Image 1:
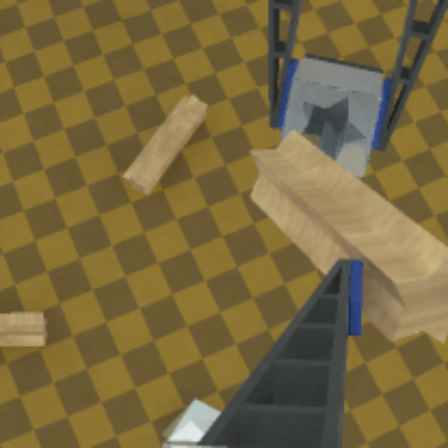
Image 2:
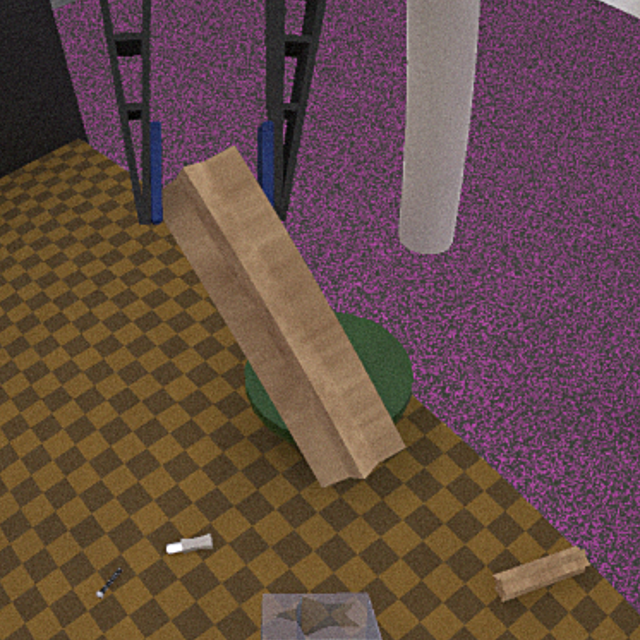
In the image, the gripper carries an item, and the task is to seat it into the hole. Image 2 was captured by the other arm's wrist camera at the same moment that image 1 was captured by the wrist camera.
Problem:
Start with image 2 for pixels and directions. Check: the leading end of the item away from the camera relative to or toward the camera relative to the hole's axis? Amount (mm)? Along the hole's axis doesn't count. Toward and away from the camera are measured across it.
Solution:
away, 4 mm

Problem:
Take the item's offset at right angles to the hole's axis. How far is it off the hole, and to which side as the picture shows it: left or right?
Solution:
9 mm to the right

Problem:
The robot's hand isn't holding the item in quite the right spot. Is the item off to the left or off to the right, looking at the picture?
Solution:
It's off to the right.

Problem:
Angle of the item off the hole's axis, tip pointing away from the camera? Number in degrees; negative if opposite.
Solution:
5

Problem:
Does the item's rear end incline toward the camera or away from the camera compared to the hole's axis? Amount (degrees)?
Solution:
toward, 5°

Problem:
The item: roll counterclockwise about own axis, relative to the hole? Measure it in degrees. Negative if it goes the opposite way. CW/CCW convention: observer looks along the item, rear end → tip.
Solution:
11

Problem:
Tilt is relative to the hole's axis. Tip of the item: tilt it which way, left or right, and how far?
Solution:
29° to the left

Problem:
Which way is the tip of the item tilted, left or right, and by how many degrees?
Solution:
Right, 29 degrees

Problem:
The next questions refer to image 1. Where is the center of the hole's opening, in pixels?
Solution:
[328, 129]

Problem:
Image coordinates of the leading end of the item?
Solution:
[281, 169]

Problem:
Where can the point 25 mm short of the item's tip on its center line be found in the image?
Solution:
[325, 207]

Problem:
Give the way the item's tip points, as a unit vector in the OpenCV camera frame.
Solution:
[-0.44, -0.32, 0.84]

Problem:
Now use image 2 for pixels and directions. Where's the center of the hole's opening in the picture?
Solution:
[318, 614]

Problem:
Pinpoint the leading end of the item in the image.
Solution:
[363, 463]

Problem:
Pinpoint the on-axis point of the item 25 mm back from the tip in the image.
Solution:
[307, 361]

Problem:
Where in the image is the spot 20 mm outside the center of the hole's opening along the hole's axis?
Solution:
[320, 531]

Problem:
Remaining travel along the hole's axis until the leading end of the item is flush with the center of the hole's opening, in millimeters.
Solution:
35 mm

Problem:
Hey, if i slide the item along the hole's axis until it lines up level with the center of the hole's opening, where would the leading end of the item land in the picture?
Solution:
[357, 609]

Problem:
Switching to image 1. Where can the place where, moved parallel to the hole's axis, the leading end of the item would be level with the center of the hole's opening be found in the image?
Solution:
[295, 132]
